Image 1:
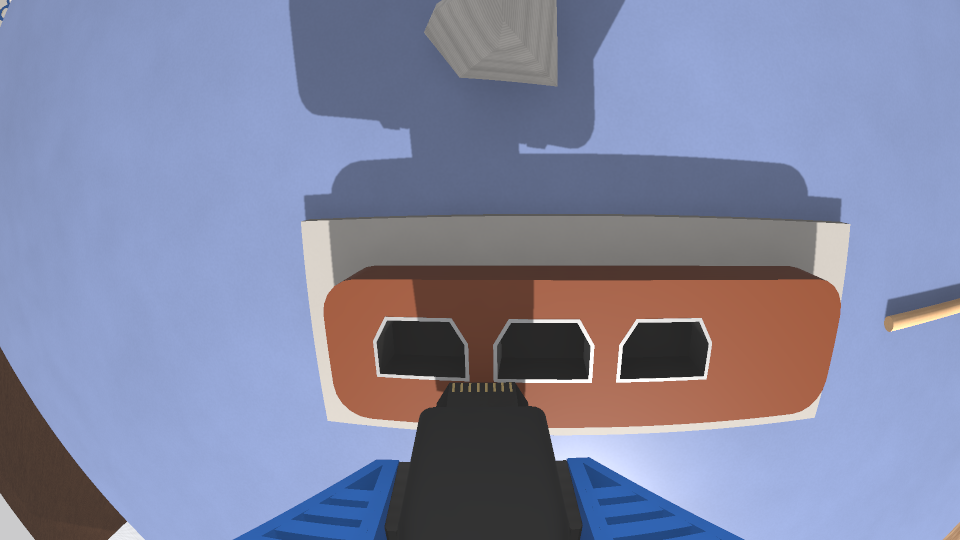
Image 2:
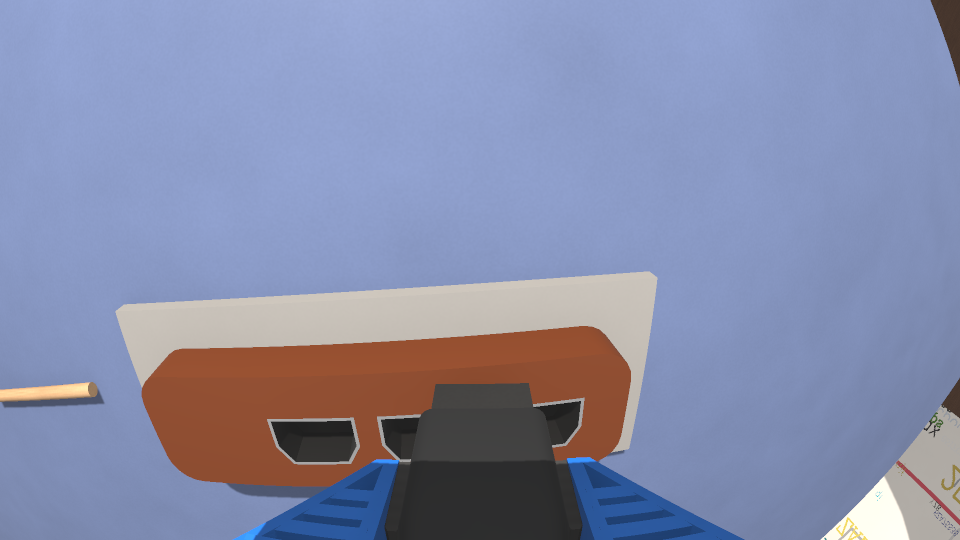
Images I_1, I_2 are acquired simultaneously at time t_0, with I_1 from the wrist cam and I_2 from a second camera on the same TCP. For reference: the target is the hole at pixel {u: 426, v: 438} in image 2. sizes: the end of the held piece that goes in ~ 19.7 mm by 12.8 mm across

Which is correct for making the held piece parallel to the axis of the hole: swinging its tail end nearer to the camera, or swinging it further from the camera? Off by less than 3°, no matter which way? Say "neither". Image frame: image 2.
Further
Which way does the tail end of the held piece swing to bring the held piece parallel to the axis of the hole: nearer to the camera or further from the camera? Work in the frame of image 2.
Further
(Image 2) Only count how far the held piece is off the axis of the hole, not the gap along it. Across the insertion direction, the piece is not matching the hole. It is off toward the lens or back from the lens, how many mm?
Toward the lens, 11.0 mm.
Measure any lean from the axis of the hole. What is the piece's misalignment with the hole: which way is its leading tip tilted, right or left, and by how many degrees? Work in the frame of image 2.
Right, 6.6 degrees
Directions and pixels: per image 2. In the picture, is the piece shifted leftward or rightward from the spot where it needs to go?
It's shifted rightward.
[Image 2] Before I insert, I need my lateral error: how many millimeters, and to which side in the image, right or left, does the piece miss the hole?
13.4 mm, right
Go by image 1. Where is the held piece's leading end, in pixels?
[482, 407]
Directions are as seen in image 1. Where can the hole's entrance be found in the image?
[543, 352]
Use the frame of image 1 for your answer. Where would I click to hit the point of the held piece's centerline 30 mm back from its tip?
[483, 506]
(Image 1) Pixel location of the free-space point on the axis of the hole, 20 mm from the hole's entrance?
[545, 396]
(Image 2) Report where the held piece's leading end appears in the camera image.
[482, 408]
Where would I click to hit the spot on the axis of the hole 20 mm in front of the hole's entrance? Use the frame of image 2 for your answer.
[429, 500]
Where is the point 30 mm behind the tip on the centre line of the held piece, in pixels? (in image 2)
[483, 507]
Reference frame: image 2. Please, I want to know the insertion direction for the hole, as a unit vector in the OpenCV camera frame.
[-0.12, -0.34, 0.93]
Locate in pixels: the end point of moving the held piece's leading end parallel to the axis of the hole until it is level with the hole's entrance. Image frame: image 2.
[479, 396]
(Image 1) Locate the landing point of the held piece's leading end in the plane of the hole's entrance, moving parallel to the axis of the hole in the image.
[484, 397]
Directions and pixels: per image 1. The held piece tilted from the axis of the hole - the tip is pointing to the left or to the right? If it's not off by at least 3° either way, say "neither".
Left
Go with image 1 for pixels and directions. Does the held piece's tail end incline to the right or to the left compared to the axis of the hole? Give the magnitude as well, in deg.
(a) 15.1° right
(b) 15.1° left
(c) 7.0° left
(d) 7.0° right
d
